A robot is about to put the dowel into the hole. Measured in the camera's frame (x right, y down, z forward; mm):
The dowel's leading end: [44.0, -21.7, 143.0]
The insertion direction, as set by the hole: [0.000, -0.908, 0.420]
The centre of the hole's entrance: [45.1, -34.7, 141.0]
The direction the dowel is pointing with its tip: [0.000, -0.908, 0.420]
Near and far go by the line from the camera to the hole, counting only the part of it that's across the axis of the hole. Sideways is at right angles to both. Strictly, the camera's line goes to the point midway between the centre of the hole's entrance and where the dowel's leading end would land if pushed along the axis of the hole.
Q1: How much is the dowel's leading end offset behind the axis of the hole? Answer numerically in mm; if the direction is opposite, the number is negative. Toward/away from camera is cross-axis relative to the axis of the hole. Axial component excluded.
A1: 6

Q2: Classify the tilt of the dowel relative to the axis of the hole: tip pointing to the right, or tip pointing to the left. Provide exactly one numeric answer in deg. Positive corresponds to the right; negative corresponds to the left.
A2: 0

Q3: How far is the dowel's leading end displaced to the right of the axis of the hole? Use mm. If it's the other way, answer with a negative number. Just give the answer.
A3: -4
